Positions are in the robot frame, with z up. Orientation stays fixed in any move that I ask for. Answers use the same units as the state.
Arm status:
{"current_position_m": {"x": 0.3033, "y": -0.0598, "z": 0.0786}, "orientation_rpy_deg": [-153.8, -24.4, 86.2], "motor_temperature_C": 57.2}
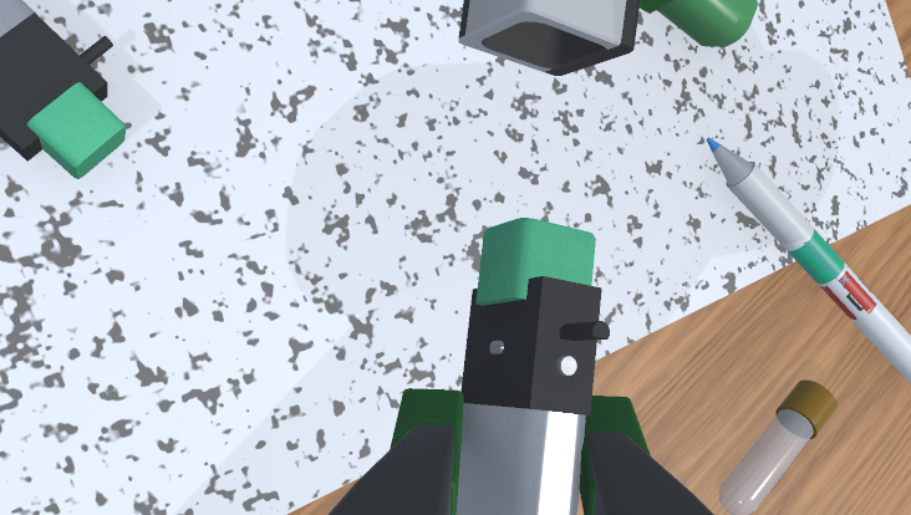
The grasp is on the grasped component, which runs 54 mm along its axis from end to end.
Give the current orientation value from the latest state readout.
[-153.8, -24.4, 86.2]
